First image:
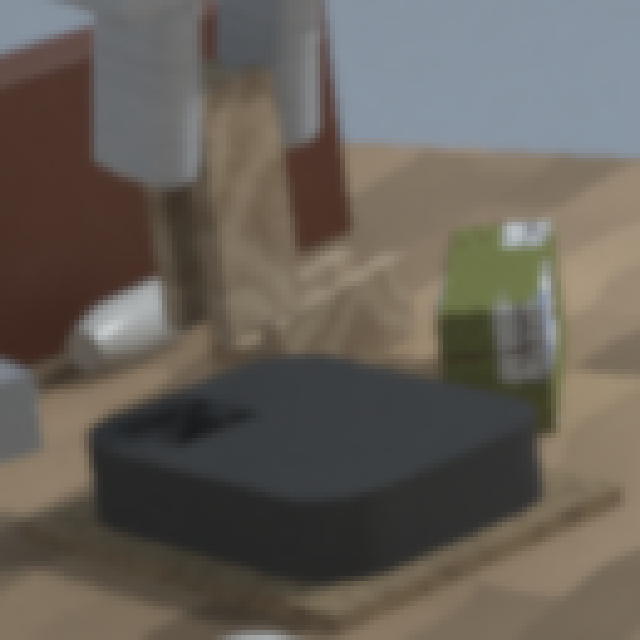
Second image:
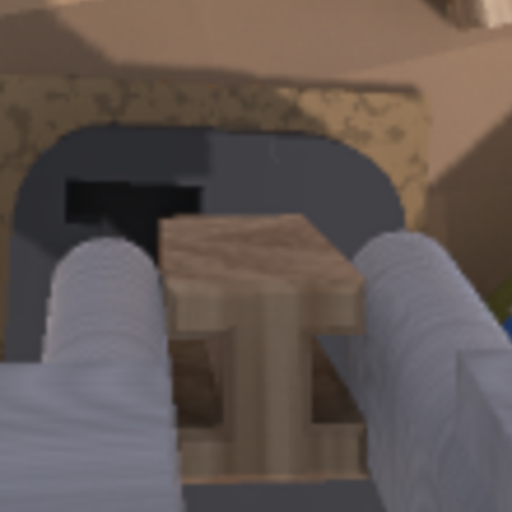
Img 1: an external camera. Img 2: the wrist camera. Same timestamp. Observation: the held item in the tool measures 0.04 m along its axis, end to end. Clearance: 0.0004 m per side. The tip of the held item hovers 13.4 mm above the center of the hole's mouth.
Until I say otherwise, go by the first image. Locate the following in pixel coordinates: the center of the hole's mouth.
(187, 422)
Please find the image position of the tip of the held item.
(235, 320)
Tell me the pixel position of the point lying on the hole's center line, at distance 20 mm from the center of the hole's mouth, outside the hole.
(170, 298)
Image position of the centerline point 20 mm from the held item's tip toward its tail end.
(218, 197)
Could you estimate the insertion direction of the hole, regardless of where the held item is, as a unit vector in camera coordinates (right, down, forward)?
[0.07, 0.97, 0.23]
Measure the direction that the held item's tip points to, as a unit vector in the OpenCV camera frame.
[0.08, 0.97, 0.24]
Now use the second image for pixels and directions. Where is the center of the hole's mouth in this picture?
(131, 251)
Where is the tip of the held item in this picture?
(232, 286)
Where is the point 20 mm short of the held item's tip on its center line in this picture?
(247, 327)
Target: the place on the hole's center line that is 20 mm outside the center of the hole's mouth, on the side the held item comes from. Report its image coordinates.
(131, 282)
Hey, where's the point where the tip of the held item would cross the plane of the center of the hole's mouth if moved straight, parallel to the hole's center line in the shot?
(223, 265)
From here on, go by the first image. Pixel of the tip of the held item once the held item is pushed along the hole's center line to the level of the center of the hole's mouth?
(246, 401)
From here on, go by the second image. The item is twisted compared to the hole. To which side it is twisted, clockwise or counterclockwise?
Counterclockwise
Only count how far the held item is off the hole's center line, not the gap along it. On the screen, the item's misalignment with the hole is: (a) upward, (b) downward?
(b) downward
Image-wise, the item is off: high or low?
Low
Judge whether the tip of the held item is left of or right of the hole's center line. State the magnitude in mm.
10.6 mm right
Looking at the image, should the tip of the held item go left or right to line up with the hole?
Left
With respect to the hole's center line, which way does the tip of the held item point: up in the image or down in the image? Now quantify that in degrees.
0 degrees
